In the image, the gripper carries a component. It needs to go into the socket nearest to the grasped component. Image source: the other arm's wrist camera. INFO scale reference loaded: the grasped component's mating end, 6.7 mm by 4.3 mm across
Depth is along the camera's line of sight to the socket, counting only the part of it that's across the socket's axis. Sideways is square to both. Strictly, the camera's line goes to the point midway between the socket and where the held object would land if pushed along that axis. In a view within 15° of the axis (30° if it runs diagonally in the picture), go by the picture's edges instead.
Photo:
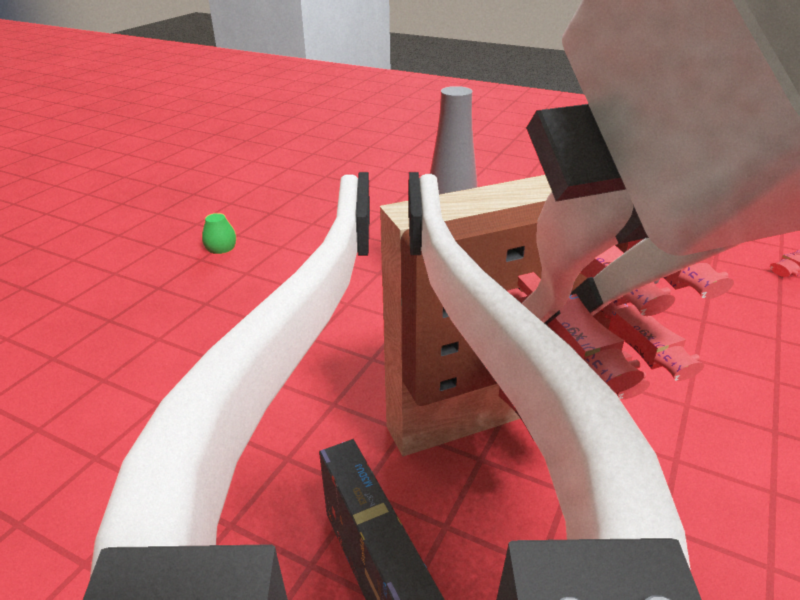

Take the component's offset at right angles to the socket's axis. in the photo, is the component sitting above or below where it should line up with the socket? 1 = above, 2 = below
2
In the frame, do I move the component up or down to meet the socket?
up
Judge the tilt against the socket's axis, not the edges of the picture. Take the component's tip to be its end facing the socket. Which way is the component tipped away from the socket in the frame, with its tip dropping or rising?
rising
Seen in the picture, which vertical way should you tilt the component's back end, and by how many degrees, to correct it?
Up, 2°
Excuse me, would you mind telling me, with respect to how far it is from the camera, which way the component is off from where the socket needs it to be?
Too far from the camera
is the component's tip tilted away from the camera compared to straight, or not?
yes
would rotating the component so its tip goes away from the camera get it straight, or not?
no
